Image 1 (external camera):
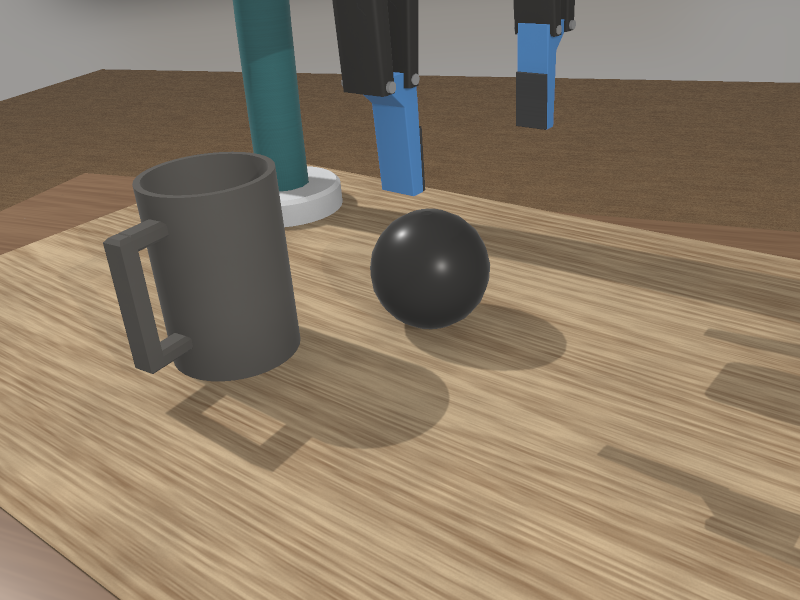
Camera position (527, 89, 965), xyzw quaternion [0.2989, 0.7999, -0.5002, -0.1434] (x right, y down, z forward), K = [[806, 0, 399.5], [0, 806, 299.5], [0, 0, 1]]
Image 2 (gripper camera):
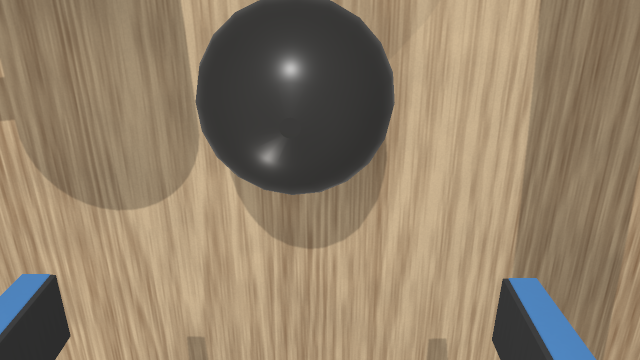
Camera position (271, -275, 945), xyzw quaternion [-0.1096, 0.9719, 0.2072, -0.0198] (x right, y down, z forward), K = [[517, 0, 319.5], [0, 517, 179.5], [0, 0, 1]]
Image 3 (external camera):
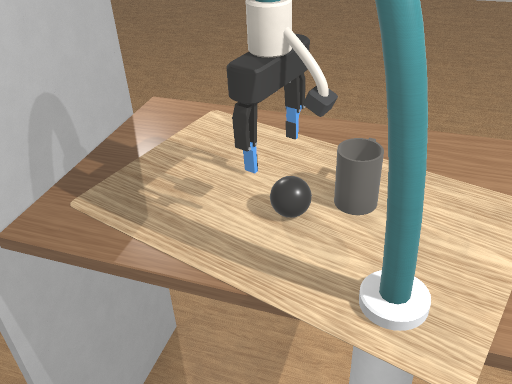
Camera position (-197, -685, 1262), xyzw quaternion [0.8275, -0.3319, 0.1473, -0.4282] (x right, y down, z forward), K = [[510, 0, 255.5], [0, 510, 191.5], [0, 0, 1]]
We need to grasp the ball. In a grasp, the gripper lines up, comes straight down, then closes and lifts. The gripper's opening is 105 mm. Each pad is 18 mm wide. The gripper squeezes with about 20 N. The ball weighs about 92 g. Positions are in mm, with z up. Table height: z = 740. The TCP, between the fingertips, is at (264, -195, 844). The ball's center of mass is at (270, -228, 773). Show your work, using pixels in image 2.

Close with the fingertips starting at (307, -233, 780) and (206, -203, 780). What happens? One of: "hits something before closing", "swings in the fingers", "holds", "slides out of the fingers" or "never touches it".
Open fingertips: (185, 61) and (455, 207)
Their height above the table: 40 mm
Way in: clear.
The fingers overlap it by 26 mm from their tips.
Width at the pads: 64 mm
Once gripped, the pads press on it about 10° from head-on.
Weight: about 92 g
Center of mass: (295, 97), 5 mm horizontally from the middle of where it's gripped
The pads can hold that.
Answer: holds
